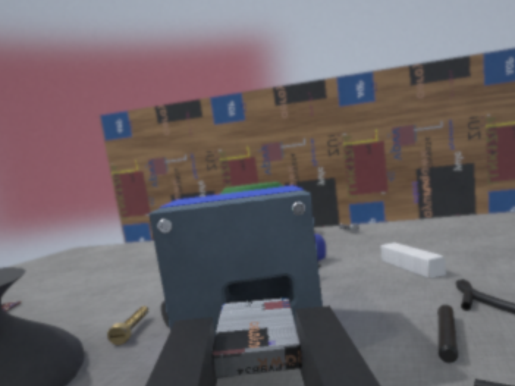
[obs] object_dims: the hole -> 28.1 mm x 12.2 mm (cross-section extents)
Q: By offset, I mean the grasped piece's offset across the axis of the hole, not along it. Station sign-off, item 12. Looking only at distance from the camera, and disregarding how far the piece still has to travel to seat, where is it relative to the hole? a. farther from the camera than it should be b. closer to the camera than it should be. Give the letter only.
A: b
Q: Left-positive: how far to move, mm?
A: -1.8 mm
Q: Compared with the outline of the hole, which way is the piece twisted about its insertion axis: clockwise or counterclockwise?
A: It's twisted clockwise.
